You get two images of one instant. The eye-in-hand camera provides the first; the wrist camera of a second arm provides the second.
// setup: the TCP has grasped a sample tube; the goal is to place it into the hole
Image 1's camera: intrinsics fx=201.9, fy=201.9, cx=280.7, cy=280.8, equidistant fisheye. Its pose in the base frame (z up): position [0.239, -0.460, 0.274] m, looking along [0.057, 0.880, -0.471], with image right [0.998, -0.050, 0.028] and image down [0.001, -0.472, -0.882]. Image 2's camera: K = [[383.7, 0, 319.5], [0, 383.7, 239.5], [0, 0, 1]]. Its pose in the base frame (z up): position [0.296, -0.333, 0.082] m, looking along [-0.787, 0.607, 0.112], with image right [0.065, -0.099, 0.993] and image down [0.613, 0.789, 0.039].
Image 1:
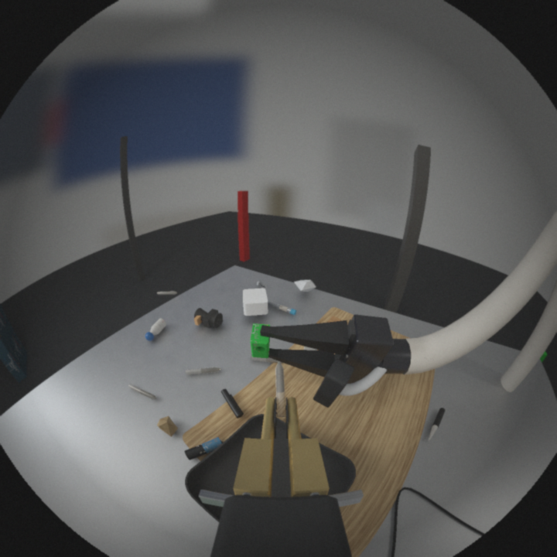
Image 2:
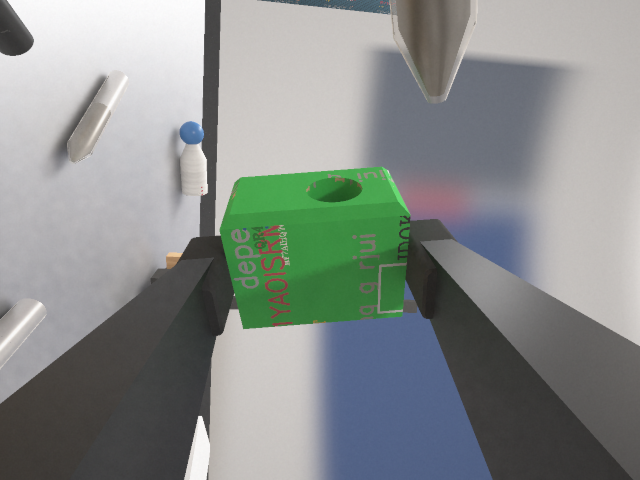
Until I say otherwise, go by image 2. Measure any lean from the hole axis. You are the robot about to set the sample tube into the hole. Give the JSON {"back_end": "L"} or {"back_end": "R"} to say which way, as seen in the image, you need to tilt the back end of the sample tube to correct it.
{"back_end": "R"}
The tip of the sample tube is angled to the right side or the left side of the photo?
It is angled to the right side.
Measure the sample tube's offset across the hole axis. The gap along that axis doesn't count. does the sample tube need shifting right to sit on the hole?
no
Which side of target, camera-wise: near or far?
Near.
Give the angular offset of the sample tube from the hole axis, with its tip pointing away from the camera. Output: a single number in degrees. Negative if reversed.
+7
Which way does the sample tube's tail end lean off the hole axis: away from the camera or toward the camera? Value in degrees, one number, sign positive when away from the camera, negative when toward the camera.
-7
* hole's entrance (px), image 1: (260, 349)
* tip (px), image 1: (279, 361)
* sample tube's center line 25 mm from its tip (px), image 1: (280, 383)
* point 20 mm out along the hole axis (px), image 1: (258, 363)
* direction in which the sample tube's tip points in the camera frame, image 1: [-0.04, -0.73, 0.68]
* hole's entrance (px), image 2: (334, 189)
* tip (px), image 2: (436, 99)
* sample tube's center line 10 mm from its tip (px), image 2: (432, 8)
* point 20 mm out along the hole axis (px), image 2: (329, 86)
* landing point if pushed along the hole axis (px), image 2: (421, 248)
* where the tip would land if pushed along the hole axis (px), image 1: (280, 345)
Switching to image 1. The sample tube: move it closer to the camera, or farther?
Farther
